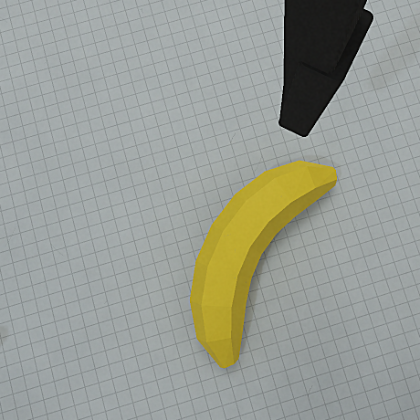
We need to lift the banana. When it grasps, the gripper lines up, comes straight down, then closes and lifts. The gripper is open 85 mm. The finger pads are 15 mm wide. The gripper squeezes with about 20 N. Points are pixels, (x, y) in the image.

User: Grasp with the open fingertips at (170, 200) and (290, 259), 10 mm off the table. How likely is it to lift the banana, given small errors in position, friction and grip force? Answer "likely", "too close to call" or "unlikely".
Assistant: likely
